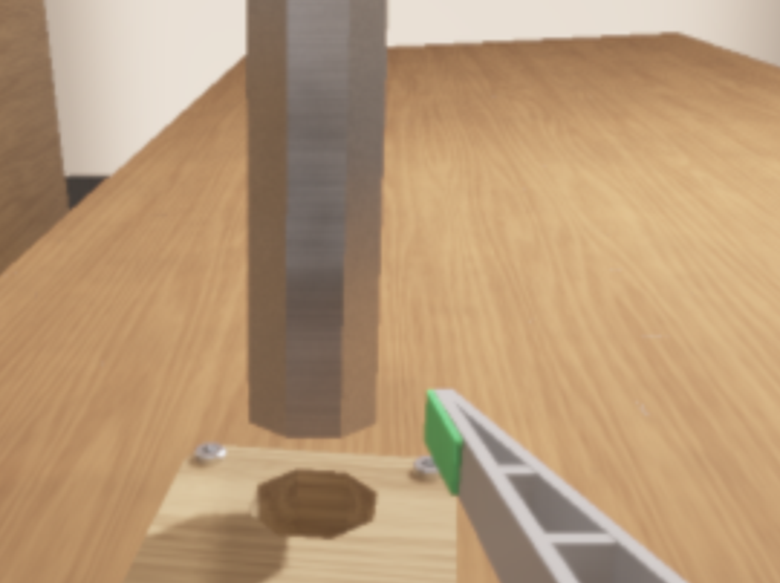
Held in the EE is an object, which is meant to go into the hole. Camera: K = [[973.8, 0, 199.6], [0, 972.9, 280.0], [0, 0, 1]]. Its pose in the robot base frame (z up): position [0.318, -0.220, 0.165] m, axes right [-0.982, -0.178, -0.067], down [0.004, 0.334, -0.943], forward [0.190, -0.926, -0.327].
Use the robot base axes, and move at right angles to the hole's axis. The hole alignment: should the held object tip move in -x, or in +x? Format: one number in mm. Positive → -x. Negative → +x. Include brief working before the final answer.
Move right ≈ -0.1 mm, along [-1.00, -0.09, 0.00]
Move away from the camera ≈ 0.0 mm, along [0.09, -1.00, 0.00]
x: -0.1 × -1.0 + 0.0 × 0.09 = 0.1 mm
So: -0.1

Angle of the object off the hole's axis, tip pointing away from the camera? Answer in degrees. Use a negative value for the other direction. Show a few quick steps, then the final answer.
If it were straight, the object would be seen about 63° from end-on
It's seen about 68° from end-on
Its tail end leans 68 - 63 = 5° away from the camera, so its tip points toward the camera
So: -5

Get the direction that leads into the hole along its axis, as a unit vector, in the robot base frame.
[0.00, 0.00, -1.00]

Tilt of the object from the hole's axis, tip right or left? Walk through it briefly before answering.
Tip at (310, 413)
50 mm back along its center line: (313, 155)
If it were straight, that would be at (302, 160)
The difference has a component of 11.7 px right
At about 5.61 px/mm, that's 11.7 / 5.61 = 2.1 mm
Its tail end leans asin(2.1 / 50) = 2° that way, so its tip points left
So: left

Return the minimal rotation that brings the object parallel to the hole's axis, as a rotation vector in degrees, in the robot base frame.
[-5, 2, 0]
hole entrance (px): (313, 501)
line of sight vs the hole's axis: 58 deg
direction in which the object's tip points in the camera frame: [0.02, 0.97, 0.24]
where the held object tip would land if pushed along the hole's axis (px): (313, 501)
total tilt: 6 deg
